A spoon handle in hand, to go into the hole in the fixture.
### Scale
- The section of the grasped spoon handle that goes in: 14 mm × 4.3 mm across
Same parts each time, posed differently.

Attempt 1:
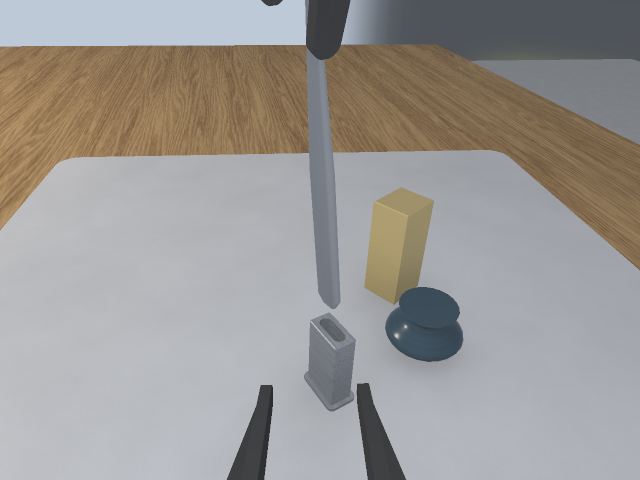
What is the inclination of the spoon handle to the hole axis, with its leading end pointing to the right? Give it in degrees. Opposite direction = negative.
5.6
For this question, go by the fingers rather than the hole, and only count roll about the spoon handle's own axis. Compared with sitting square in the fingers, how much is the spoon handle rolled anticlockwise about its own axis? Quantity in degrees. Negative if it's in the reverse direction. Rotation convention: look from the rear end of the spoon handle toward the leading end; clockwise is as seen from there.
-0.6
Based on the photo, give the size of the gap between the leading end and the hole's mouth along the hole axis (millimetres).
7.9 mm

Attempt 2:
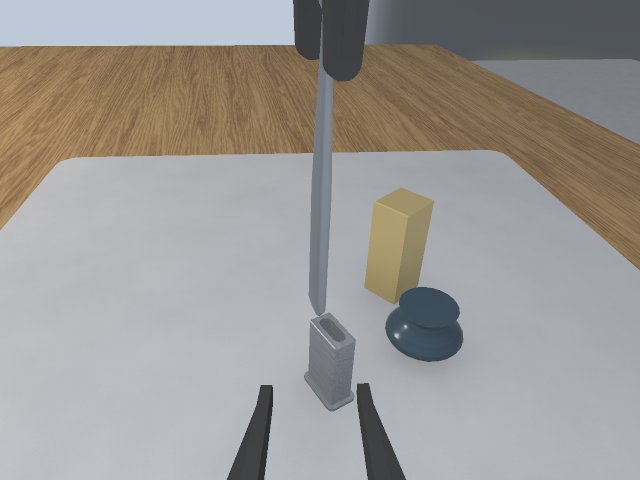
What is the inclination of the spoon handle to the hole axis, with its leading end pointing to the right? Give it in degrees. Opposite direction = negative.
0.0
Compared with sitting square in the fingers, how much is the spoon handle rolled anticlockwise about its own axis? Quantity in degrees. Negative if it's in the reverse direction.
0.0
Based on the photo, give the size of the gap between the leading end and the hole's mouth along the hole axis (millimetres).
2.6 mm

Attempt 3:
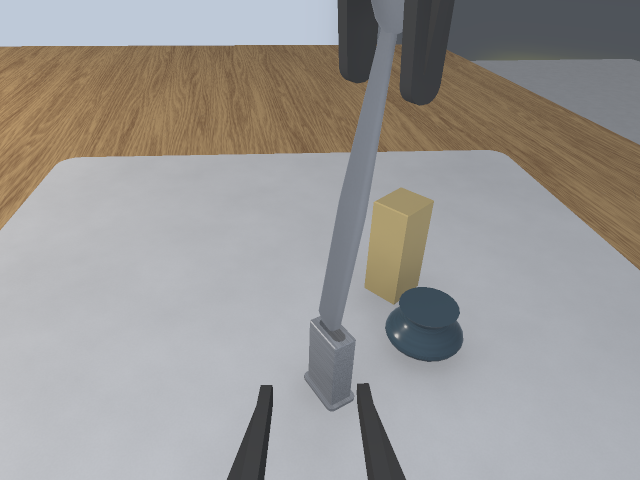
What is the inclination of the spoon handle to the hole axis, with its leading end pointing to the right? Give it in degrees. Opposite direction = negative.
-6.0
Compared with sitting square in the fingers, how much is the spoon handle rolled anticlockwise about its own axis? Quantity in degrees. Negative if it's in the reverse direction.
-0.3
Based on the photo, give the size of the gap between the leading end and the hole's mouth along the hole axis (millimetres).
0.6 mm

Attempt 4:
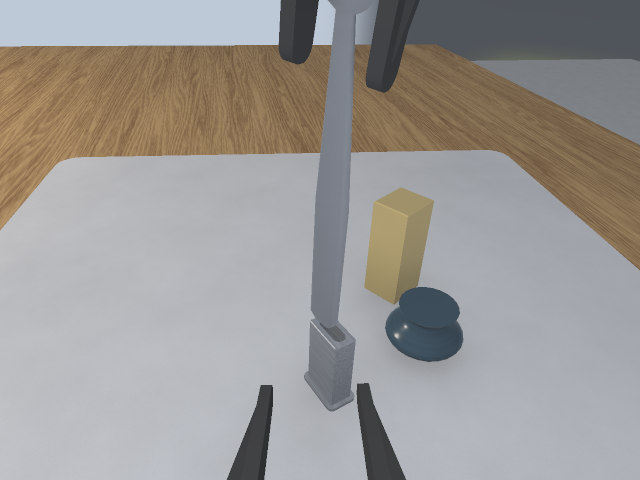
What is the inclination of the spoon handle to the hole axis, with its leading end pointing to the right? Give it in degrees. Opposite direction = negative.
-0.9
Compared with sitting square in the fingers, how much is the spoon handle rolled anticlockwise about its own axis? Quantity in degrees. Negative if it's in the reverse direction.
-14.6
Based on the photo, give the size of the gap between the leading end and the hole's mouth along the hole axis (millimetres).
6.7 mm

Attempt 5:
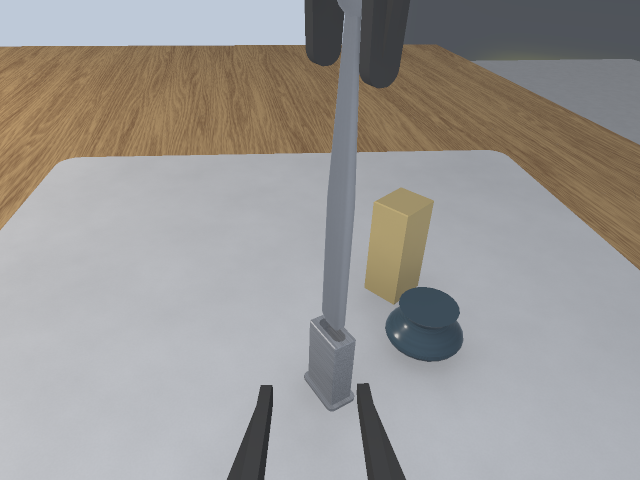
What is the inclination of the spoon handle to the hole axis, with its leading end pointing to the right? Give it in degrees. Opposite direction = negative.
0.0
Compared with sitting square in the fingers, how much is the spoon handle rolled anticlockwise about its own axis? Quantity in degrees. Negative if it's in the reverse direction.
0.0
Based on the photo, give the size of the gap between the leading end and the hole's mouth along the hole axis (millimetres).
3.2 mm

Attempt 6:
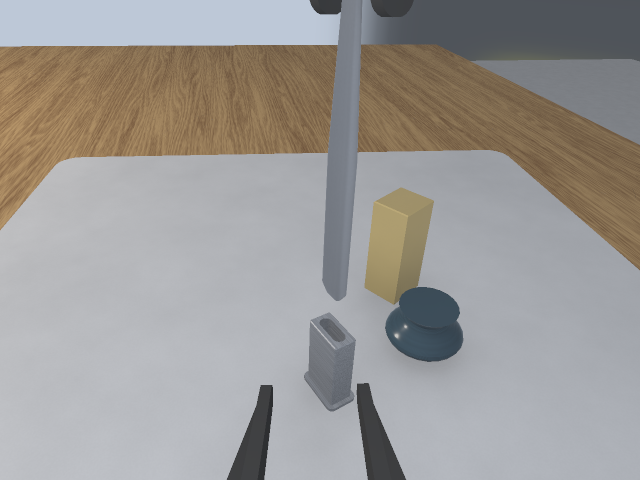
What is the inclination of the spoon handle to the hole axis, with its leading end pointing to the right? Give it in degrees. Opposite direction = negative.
0.0
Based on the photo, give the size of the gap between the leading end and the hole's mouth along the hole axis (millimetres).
19.4 mm

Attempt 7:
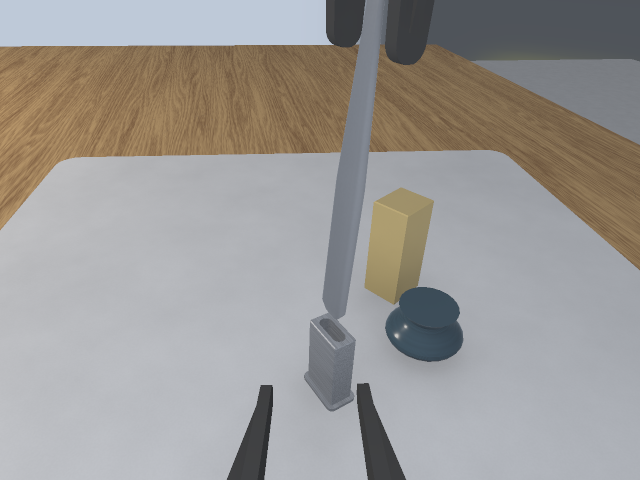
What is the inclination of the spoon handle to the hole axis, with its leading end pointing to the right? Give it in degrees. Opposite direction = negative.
-3.2
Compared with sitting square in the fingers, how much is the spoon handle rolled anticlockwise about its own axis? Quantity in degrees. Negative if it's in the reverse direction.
0.1
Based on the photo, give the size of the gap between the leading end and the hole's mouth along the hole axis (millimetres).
9.4 mm

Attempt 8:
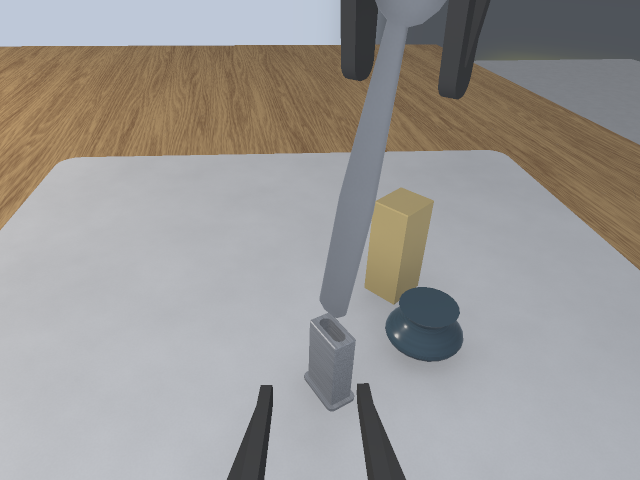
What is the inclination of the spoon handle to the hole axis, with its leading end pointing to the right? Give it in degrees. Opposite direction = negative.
-6.0
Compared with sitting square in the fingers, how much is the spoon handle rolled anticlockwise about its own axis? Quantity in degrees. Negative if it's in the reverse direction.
-5.2
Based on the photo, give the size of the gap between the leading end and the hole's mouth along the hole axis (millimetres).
5.8 mm
